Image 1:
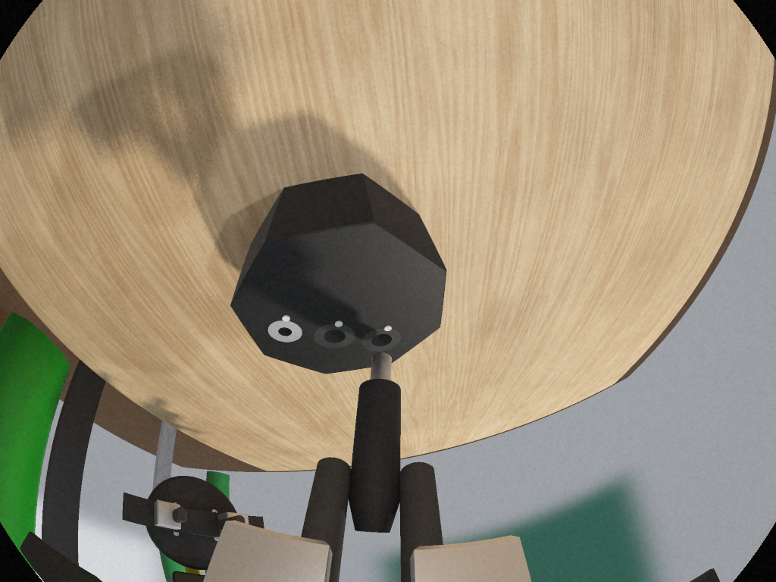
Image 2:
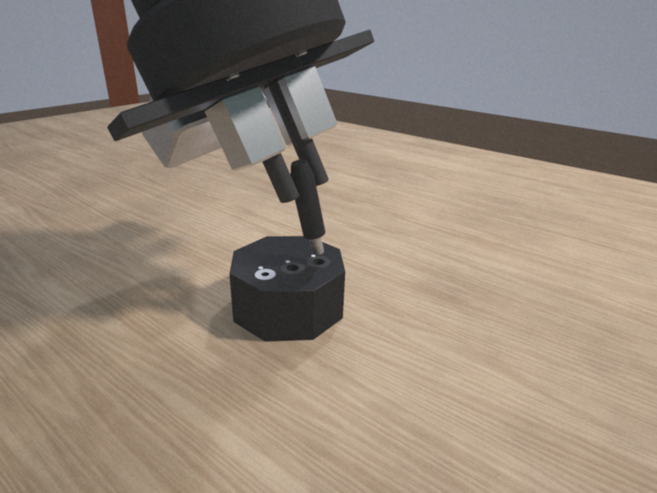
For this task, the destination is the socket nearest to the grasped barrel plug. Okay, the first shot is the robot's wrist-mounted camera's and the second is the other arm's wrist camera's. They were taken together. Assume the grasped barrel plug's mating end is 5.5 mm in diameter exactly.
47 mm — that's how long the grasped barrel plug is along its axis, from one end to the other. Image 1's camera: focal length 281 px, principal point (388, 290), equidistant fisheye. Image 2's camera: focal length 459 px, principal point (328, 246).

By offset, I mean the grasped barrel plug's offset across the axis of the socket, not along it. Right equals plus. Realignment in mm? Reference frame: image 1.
0.7 mm

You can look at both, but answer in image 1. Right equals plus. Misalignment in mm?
-0.7 mm

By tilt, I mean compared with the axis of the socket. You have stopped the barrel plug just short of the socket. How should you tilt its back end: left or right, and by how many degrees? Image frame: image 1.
Right, 10°

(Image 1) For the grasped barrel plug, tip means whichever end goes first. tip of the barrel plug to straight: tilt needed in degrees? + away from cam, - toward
-6°

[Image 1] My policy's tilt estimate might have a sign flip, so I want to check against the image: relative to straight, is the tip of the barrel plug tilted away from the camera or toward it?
The tip is tilted away from the camera.
